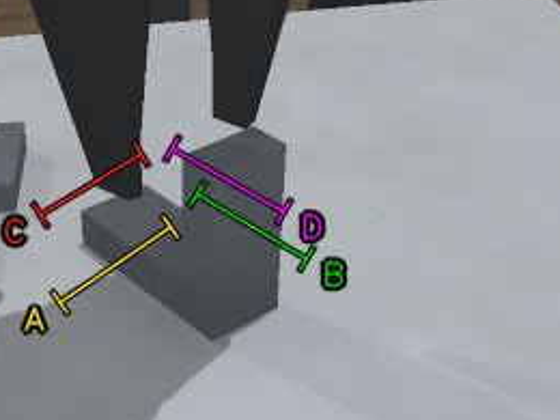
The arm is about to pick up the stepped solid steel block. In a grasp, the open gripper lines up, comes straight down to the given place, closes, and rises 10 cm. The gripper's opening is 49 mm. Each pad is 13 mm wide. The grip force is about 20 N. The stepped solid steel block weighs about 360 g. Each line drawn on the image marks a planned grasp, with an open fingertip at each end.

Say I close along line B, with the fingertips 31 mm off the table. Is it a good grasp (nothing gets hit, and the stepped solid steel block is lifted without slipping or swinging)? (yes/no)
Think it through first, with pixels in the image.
Open fingertips: (197, 194) and (306, 258)
Way in: clear.
The fingers overlap it by 29 mm from their tips.
Width at the pads: 14 mm
Once gripped, the pads press on it head-on.
Weight: about 360 g
Center of mass: (197, 242), 19 mm horizontally from the middle of where it's gripped
The pads can hold that.
Answer: yes
